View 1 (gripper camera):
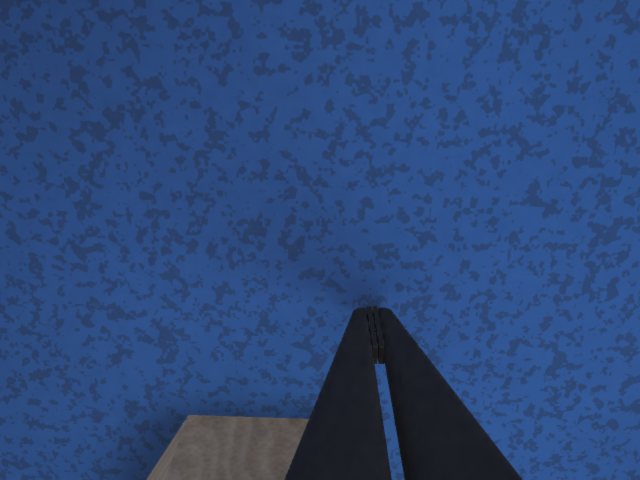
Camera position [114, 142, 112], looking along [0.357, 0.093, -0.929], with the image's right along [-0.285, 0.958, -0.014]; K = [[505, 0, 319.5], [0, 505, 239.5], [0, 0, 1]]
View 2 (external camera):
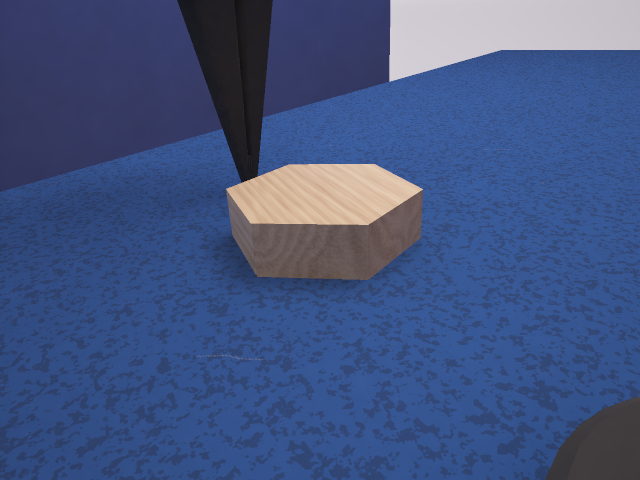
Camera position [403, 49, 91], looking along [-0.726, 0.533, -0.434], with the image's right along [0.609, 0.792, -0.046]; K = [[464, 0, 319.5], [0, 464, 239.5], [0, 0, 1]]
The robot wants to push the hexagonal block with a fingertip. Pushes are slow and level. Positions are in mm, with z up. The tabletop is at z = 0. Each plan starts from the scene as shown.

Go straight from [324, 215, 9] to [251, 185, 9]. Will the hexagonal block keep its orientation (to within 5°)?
No

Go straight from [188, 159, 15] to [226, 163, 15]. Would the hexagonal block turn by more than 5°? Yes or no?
No

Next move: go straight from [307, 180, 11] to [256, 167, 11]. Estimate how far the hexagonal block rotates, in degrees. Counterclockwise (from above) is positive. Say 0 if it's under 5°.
0

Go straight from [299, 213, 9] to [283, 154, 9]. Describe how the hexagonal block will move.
It slides, and turns clockwise by about 15° (seen from above).

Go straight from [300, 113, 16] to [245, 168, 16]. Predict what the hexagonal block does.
It slides along with almost no turn.

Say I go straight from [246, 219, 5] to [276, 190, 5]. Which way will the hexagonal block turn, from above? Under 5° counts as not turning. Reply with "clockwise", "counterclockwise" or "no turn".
clockwise

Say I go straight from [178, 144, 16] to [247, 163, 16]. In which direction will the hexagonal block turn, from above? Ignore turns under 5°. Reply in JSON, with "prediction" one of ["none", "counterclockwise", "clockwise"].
{"prediction": "none"}

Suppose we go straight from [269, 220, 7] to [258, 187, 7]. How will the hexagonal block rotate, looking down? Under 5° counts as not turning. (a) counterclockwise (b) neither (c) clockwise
b
